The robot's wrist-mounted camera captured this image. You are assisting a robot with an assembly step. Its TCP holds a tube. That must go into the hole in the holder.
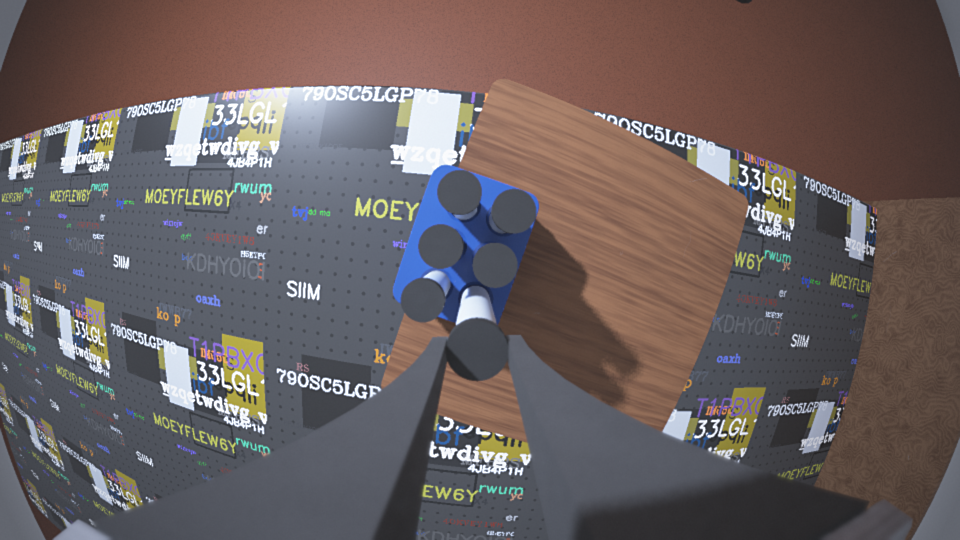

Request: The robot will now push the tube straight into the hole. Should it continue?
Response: Yes. It's lined up and straight, so slide it straight in.
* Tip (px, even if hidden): (475, 299)
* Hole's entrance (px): (475, 298)
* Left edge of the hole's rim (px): (461, 298)
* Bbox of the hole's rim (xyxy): [461, 284, 490, 312]
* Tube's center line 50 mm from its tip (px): (476, 313)
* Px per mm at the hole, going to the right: 1.5
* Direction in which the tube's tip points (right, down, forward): [-0.02, -0.10, 0.99]

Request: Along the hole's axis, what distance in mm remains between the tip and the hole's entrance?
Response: Unclear from nearly end-on: roughly 0 to 13 mm. A look from the side would help.
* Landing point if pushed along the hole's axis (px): (475, 298)
